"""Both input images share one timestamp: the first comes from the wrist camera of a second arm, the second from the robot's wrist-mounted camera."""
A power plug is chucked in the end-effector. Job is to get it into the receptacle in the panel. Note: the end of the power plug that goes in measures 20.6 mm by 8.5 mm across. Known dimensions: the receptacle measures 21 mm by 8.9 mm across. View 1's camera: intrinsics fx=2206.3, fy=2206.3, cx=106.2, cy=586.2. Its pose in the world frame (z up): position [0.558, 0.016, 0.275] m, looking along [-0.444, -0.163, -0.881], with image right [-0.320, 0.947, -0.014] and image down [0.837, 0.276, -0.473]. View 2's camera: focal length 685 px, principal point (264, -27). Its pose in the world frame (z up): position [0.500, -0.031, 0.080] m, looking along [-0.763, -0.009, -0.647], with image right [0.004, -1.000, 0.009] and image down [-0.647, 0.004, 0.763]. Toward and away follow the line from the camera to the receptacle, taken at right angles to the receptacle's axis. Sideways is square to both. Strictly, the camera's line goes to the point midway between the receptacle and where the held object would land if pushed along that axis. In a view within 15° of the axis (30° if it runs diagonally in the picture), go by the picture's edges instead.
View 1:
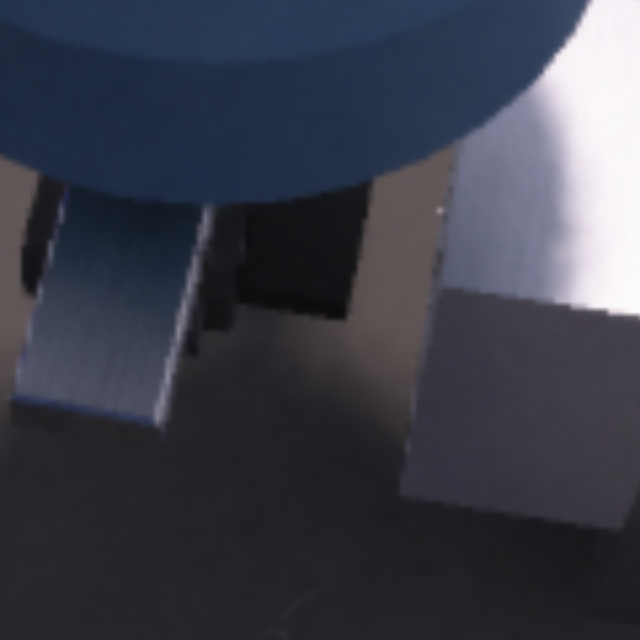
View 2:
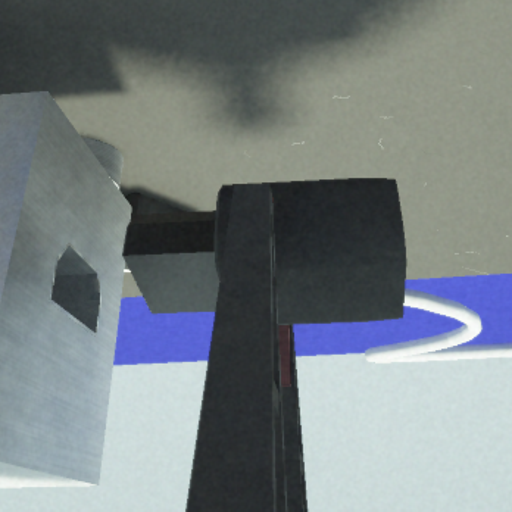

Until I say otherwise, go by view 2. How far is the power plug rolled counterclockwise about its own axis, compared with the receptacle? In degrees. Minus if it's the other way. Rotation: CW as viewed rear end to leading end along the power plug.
-9
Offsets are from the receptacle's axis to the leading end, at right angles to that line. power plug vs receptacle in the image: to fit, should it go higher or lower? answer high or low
low
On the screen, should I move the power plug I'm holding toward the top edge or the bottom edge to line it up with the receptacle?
bottom
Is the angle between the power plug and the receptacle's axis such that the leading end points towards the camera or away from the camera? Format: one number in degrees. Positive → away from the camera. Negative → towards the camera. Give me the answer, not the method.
-1
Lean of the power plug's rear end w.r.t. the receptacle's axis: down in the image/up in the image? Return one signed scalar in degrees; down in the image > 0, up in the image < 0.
1
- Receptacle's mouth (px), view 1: (441, 239)
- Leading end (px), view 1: (359, 249)
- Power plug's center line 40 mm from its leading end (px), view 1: (60, 199)
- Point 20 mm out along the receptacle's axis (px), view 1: (287, 217)
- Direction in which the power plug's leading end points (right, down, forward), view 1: [0.98, 0.18, -0.11]
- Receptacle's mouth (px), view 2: (79, 288)
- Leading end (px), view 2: (140, 260)
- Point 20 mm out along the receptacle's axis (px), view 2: (199, 282)
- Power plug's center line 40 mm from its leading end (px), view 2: (385, 250)
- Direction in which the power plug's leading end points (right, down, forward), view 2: [-0.99, 0.07, 0.08]
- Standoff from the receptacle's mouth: 10 mm
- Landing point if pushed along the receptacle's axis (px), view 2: (81, 264)
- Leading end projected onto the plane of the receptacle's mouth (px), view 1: (437, 260)
